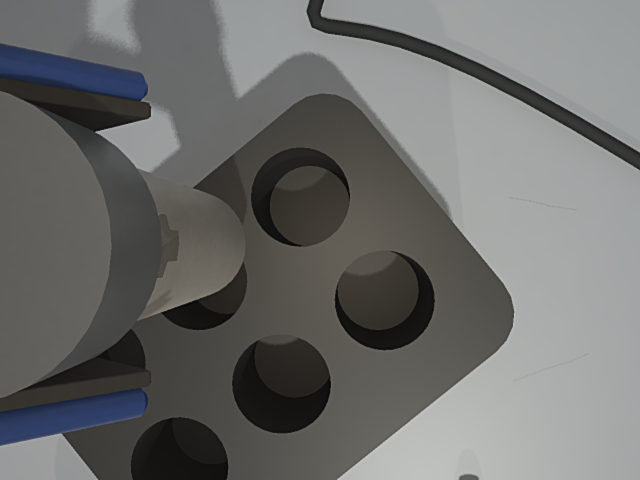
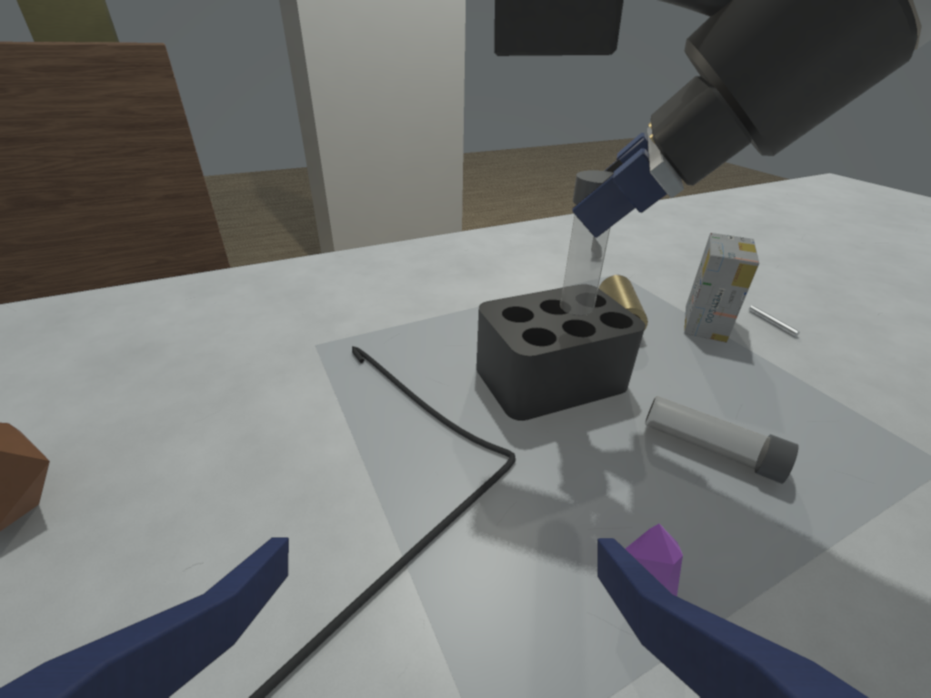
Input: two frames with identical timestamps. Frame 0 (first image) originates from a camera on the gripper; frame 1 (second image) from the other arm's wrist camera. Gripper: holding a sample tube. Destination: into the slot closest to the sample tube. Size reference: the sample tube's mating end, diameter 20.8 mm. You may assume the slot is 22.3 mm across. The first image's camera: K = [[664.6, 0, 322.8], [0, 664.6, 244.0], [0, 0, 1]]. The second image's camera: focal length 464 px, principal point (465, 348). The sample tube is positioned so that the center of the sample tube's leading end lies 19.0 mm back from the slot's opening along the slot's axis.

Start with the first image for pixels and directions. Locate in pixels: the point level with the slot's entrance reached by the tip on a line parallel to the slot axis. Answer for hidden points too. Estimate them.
(213, 244)

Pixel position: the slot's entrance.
(198, 280)

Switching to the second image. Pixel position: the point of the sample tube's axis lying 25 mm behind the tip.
(583, 271)

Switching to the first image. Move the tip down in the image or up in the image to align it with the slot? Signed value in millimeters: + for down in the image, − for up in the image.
8.2

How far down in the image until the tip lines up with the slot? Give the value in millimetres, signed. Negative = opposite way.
8.2

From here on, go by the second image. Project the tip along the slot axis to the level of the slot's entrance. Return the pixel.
(572, 333)

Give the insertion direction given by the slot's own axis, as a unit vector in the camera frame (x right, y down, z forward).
[-0.02, 0.82, 0.57]

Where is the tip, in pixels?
(576, 308)

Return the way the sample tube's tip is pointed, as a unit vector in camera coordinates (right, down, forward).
[-0.02, 0.82, 0.57]

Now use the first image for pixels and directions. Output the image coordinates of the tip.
(194, 244)

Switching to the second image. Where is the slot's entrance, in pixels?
(578, 328)

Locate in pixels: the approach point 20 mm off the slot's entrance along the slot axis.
(583, 301)
